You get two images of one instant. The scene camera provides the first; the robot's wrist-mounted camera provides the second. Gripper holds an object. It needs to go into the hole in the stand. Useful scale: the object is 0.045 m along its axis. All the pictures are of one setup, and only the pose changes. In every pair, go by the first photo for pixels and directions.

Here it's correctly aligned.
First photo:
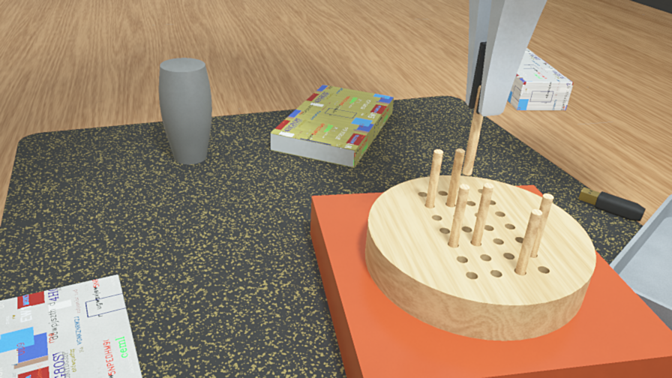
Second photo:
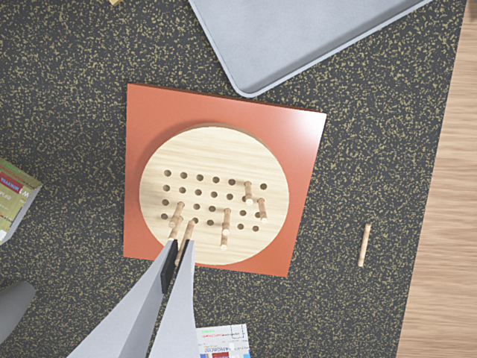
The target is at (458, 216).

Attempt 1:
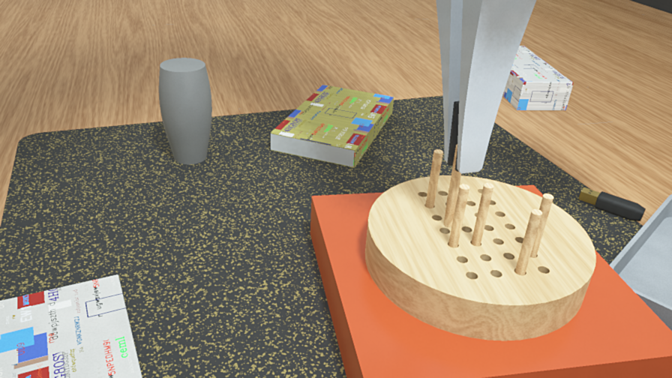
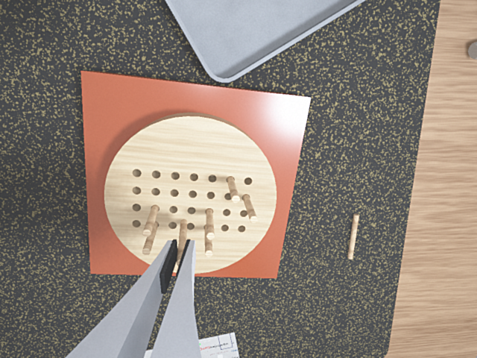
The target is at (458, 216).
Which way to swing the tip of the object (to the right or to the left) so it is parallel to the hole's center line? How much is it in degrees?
Left, 1 deg
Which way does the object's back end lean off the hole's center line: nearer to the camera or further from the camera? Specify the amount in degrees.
Nearer, 2 deg
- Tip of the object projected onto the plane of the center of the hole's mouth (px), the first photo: (447, 225)
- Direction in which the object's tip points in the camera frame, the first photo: [-0.03, 0.85, 0.53]
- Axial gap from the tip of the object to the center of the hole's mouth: 0.2 mm

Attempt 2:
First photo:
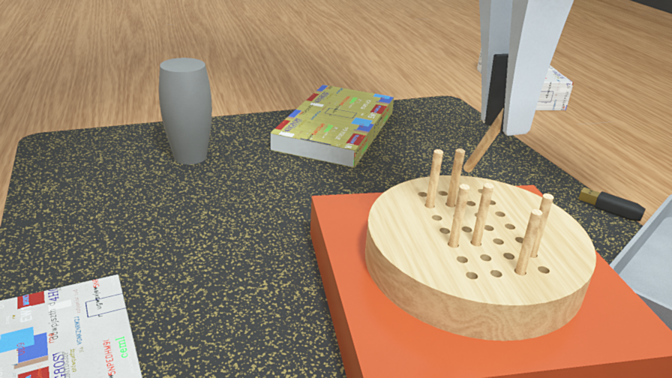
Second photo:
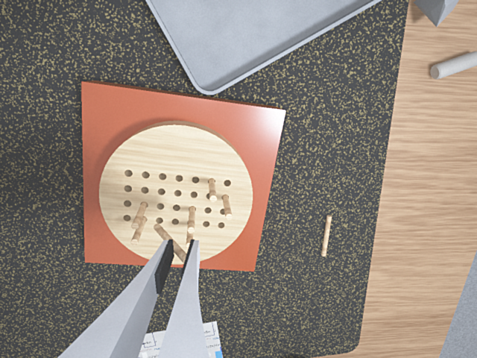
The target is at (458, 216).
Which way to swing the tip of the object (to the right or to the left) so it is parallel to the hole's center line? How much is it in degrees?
Right, 15 deg
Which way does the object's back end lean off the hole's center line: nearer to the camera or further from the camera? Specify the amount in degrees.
Nearer, 24 deg
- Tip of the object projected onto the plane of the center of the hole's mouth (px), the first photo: (457, 217)
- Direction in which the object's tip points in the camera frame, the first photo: [-0.19, 0.52, 0.83]
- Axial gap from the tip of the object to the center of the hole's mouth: 29.2 mm

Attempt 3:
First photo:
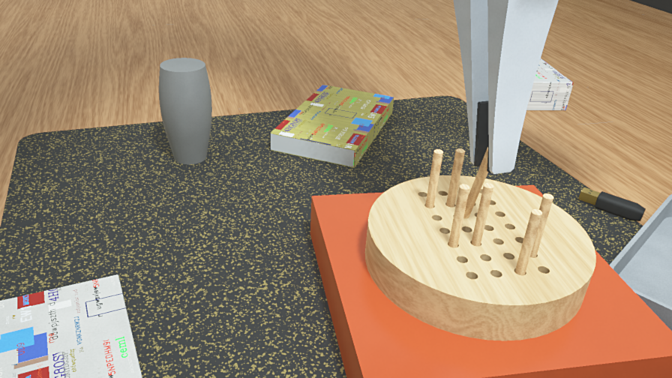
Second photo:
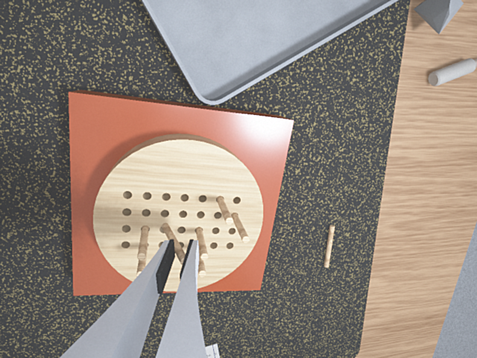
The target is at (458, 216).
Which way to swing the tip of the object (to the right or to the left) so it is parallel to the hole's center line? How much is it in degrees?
Right, 8 deg
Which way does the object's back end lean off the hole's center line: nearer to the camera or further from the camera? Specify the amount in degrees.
Nearer, 11 deg
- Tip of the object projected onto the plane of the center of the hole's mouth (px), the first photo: (464, 216)
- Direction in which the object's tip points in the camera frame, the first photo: [-0.13, 0.72, 0.68]
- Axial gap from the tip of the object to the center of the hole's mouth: 0.6 mm
